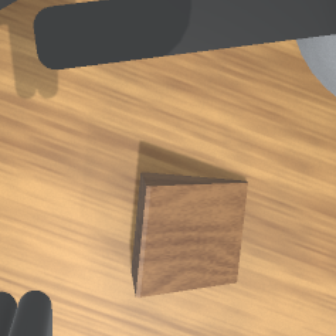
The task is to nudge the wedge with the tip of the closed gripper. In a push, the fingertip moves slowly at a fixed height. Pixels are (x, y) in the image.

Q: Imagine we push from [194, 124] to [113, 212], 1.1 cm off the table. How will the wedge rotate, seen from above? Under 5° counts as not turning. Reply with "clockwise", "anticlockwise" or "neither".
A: anticlockwise
